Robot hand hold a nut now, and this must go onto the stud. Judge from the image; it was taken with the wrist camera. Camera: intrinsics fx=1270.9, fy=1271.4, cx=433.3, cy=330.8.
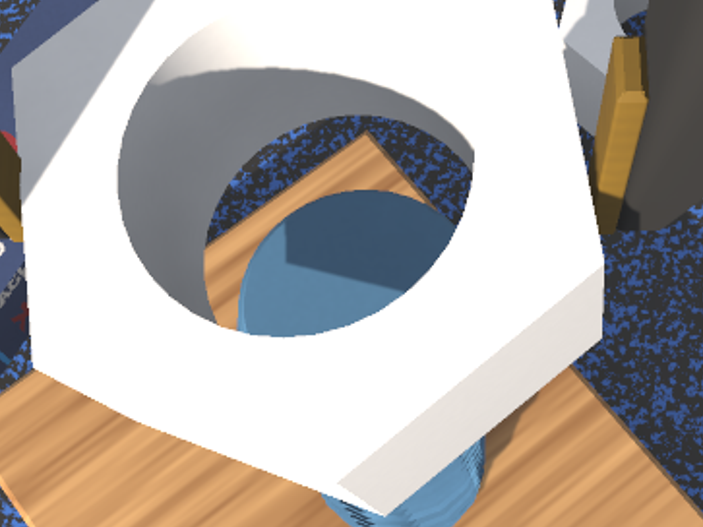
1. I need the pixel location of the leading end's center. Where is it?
(348, 252)
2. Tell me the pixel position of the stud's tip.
(361, 300)
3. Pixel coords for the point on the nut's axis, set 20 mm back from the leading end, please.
(294, 162)
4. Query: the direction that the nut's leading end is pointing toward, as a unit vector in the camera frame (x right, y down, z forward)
[0.12, 0.25, 0.96]
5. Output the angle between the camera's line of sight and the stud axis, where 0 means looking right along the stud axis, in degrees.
21°
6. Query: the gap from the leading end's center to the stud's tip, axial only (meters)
0.0115 m
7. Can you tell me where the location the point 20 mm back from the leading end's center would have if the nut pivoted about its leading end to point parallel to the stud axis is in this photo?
(320, 140)
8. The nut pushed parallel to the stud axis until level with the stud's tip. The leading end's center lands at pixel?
(360, 300)
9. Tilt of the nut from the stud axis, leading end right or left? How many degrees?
right, 6°
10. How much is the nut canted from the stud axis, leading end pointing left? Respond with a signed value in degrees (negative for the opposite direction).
-6
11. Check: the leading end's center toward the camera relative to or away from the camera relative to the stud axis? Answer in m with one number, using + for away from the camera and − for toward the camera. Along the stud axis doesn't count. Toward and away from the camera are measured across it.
0.0001
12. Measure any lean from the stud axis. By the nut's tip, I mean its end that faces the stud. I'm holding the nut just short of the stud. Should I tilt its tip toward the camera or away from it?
Toward the camera.
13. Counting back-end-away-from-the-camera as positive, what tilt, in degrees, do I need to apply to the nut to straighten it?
3 degrees
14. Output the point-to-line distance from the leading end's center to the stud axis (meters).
0.0002 m
